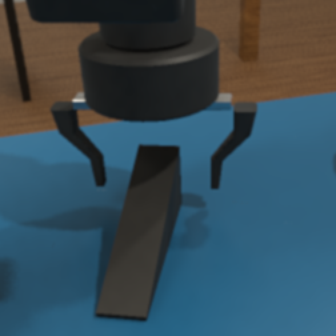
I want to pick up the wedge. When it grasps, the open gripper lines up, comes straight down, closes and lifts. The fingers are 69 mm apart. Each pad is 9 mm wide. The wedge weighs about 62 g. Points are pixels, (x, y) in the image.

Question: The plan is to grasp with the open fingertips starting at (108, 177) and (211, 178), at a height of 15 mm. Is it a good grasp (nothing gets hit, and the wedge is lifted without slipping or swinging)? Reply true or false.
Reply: false
